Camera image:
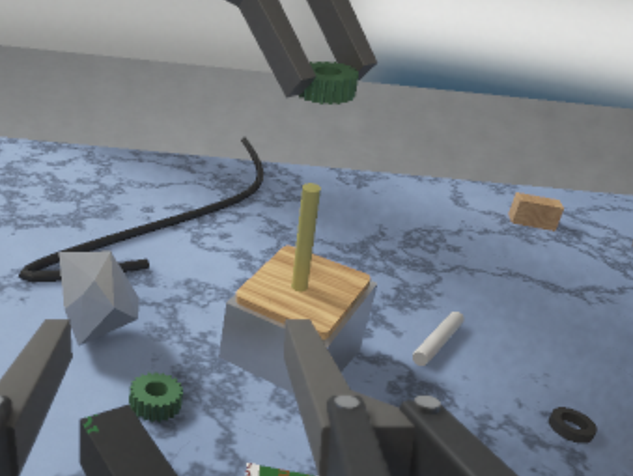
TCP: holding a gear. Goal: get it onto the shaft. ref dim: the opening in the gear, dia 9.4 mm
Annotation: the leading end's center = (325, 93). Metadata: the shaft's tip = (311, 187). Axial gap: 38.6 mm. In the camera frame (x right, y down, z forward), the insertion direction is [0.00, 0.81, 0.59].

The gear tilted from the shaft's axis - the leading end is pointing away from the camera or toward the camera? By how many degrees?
0°

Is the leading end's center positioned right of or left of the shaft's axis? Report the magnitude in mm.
Right, 0.7 mm

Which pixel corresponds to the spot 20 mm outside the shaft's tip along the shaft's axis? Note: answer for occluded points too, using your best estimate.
(317, 141)

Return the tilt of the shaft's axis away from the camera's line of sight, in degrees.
61°

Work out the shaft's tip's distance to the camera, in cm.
25.6 cm

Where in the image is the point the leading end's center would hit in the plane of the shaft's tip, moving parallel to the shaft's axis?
(313, 187)

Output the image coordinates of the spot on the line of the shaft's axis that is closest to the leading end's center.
(323, 94)

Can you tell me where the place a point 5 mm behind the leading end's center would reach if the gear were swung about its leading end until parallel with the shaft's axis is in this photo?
(326, 80)
